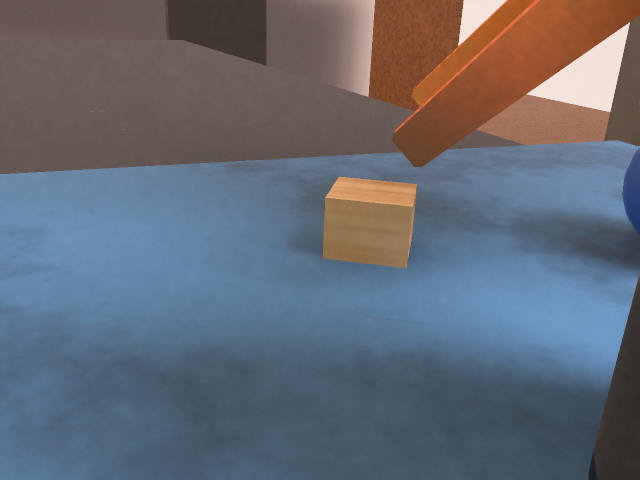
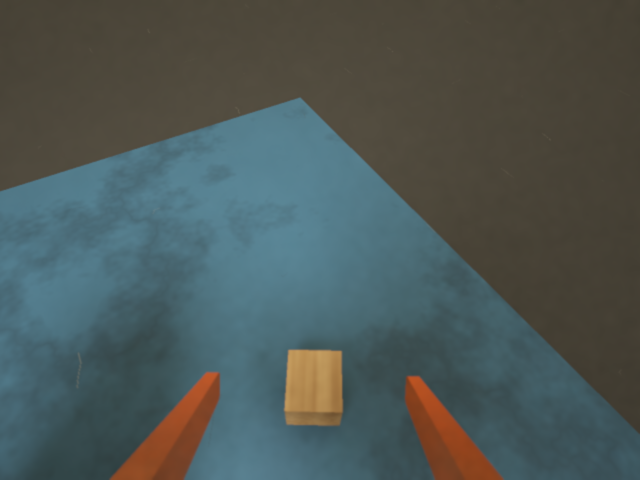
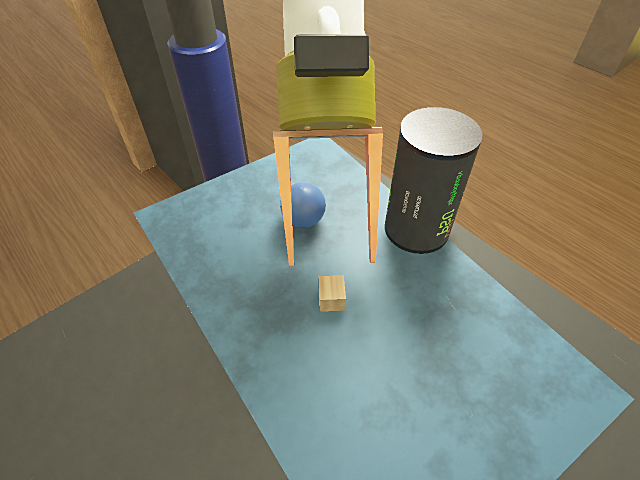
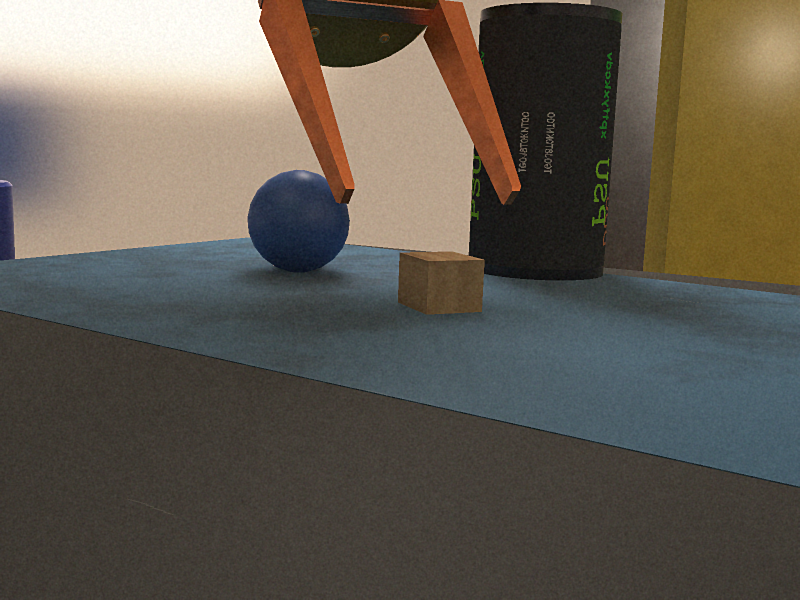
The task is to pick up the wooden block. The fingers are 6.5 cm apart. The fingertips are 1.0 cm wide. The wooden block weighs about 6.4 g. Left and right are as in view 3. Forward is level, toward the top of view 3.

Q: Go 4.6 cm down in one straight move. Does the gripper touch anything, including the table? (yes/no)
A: yes
